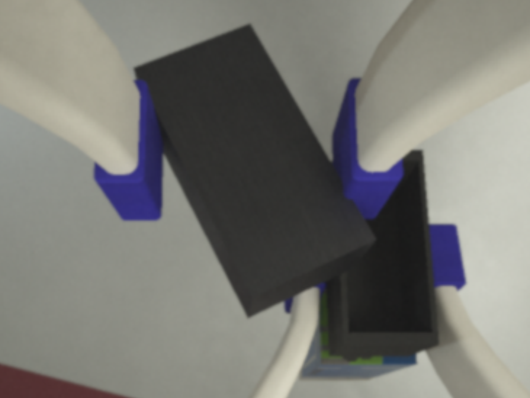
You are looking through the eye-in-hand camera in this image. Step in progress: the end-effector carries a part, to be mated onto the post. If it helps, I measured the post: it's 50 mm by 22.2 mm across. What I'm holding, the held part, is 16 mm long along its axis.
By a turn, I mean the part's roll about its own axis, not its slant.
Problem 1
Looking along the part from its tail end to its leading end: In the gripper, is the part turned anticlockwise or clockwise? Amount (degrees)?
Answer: 26 degrees anticlockwise

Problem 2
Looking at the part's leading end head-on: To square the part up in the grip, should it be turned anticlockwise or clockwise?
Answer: anticlockwise

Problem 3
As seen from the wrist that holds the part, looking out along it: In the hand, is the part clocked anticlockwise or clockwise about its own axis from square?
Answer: anticlockwise
